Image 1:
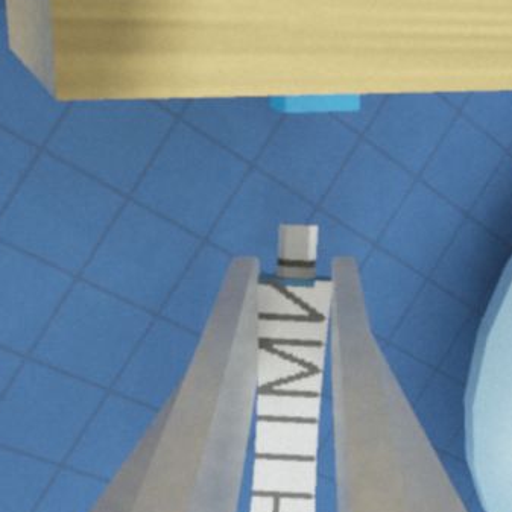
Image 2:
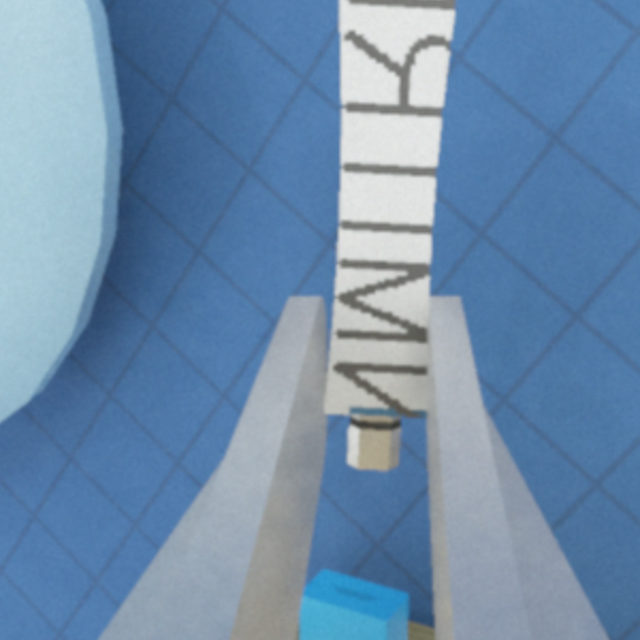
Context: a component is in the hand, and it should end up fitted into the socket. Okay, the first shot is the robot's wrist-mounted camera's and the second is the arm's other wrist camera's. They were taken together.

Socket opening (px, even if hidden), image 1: [314, 108]
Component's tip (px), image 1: [298, 225]
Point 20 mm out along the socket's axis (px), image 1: [310, 256]
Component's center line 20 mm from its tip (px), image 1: [290, 371]
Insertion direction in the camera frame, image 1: [0.03, -0.96, -0.27]
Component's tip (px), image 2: [372, 467]
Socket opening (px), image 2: [354, 594]
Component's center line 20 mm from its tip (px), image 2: [382, 285]
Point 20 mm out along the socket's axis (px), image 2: [357, 416]
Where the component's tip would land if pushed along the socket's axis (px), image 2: [369, 602]
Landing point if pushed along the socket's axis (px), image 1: [300, 109]

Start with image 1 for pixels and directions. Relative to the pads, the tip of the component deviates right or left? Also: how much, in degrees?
3.2° right

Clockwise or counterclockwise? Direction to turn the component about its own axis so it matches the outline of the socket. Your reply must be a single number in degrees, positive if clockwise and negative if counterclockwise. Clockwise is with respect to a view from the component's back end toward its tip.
24.8

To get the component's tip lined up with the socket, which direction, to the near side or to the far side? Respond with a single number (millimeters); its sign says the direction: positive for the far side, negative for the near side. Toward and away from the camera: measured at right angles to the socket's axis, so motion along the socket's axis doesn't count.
1.5

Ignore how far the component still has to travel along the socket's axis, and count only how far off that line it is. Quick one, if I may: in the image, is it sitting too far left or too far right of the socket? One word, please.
left

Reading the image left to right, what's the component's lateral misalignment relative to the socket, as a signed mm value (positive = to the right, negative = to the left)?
-1.7 mm

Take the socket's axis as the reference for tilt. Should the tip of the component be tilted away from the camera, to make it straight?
No

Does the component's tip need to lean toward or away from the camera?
It needs to lean toward the camera.

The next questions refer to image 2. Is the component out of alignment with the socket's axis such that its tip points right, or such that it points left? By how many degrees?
1.4° left
